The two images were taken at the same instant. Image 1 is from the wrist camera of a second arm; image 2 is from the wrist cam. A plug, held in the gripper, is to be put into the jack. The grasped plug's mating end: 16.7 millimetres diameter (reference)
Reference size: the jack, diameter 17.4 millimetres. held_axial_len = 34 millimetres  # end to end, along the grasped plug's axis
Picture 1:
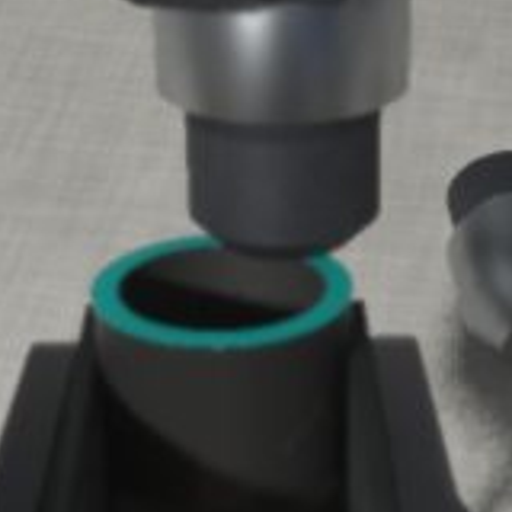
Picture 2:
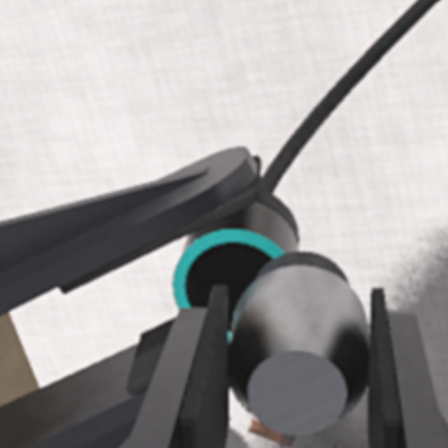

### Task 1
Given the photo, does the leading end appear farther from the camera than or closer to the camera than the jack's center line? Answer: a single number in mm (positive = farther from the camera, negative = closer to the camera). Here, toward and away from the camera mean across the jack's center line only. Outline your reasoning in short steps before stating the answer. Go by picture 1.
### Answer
Picture 1: leading end at (284, 234), jack at (222, 286)
Picture 2: leading end at (302, 289), jack at (235, 288)
Let g be the gap along the axis, d the offset away from picture 1's camera, and s the offset to the right in picture 1
s ≈ 5.4 mm
In picture 1 it looks 4.4 mm out along the axis: 0.91 g + 0.42 d - 0.01 s = 4.4
In picture 2 it looks 11.4 mm across the axis (right is positive): 0.78 d + 0.62 s = 11.4
Solving: g = 0.1 mm, d = 10.3 mm
Answer: +10.3

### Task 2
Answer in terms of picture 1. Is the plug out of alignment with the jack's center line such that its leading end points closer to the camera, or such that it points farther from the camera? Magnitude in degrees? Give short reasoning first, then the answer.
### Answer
Leading end at (284, 234)
20 mm back along its center line: (281, 11)
If it were straight, that would be at (281, 11)
The difference has a component of 0.0 px farther from the camera
At about 3.39 px/mm, that's 0.0 / 3.39 = 0.0 mm
Its back end leans asin(0.0 / 20) = 0° that way
Answer: 0 degrees
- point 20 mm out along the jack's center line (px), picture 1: (215, 51)
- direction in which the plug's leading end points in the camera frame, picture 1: [0.01, 0.90, 0.44]
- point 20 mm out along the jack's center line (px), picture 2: (224, 343)
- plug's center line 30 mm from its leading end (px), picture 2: (298, 377)
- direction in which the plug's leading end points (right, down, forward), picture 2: [-0.02, -0.40, 0.92]
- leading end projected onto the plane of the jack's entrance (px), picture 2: (302, 289)
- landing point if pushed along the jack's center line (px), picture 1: (284, 235)
